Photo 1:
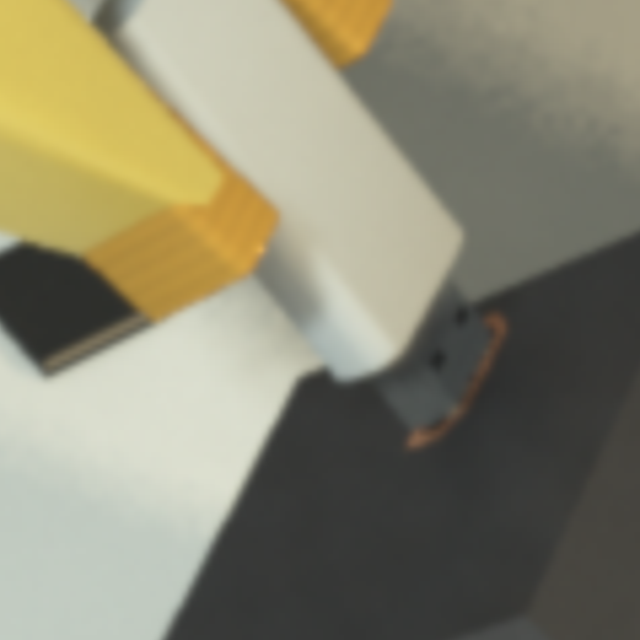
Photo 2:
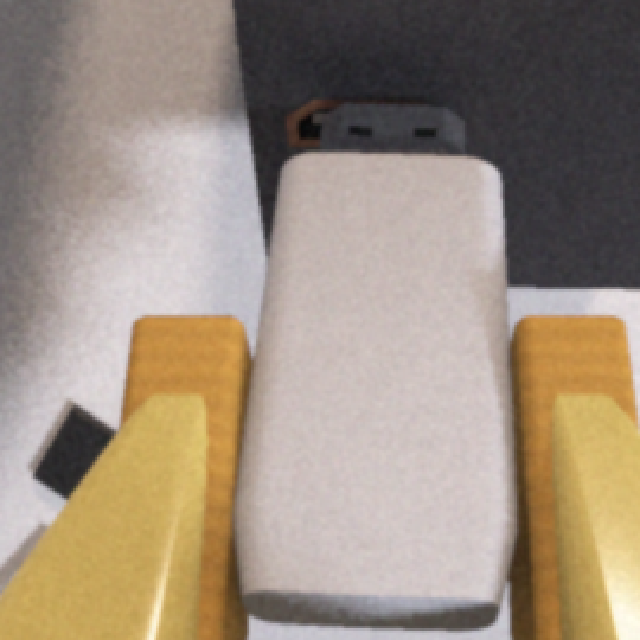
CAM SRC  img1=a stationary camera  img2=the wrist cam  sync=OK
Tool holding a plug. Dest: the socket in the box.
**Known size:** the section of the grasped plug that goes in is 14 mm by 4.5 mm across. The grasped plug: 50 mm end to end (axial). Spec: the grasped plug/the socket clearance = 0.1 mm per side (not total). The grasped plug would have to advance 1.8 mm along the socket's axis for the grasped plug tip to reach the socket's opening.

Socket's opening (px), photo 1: [462, 377]
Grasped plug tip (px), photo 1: [458, 376]
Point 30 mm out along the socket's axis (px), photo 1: [251, 161]
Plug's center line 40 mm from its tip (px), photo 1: [205, 61]
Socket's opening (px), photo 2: [366, 124]
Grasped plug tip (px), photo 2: [393, 120]
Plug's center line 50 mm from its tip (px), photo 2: [370, 609]
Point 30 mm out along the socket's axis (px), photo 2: [364, 382]
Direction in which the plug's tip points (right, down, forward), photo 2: [0.04, -0.81, 0.59]
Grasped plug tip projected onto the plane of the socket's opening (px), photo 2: [393, 107]
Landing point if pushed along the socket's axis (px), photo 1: [470, 389]
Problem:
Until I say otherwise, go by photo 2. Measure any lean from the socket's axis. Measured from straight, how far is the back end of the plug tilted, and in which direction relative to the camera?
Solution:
5°, toward the camera
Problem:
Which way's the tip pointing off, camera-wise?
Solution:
Away from the camera.
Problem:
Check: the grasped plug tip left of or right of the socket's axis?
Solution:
Right
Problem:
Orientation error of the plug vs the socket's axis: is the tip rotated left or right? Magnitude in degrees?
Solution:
Right, 2 deg
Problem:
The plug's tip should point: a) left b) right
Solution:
a
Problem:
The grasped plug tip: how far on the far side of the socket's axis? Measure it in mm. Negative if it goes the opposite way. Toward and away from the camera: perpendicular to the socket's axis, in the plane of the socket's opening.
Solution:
-2.5
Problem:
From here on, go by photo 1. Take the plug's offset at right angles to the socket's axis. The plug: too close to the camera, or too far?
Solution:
Too close
